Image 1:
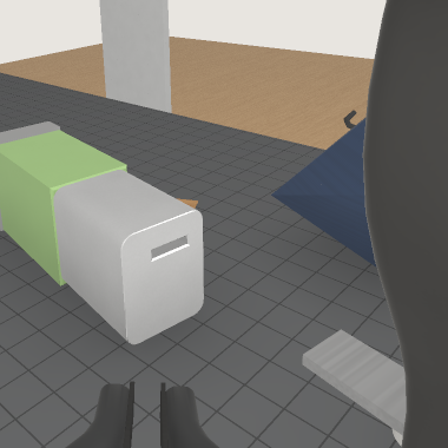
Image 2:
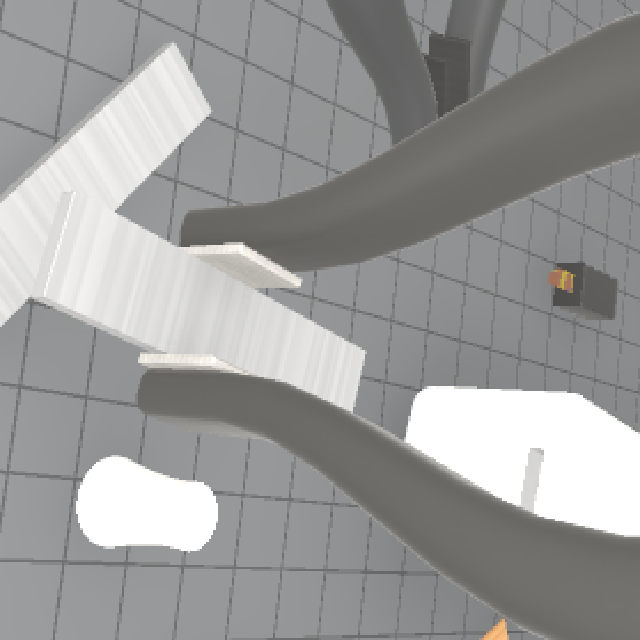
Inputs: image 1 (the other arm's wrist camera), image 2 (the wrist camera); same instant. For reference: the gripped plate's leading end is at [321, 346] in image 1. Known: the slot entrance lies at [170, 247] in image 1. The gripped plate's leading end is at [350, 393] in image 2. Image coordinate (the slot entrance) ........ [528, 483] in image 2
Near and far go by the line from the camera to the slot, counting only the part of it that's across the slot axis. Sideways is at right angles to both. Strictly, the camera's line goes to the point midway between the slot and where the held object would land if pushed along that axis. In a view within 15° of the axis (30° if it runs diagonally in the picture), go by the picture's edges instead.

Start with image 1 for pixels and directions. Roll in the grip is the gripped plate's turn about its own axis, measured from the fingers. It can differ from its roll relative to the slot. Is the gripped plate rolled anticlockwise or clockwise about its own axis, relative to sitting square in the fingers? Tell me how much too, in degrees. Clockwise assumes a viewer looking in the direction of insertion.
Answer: 0 deg

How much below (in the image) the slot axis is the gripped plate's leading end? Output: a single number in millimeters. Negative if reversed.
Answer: 0.0

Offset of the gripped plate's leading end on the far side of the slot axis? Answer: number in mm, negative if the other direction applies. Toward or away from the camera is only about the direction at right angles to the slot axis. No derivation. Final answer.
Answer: 0.0

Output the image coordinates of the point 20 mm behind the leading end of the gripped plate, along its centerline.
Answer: [391, 391]

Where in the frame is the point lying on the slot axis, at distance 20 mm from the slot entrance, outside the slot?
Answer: [208, 272]

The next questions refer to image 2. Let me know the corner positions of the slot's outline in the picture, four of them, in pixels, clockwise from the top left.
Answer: [527, 446], [542, 448], [529, 520], [514, 518]

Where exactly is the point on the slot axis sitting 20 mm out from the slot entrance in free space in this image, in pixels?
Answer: [480, 459]

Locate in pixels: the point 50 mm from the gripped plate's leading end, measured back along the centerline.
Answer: [150, 292]

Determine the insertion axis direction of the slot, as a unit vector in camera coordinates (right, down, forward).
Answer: [0.69, 0.34, 0.64]

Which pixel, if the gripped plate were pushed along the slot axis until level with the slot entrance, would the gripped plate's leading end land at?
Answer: [528, 483]

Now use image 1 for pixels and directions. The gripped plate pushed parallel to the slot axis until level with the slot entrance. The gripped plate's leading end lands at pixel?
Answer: [170, 247]
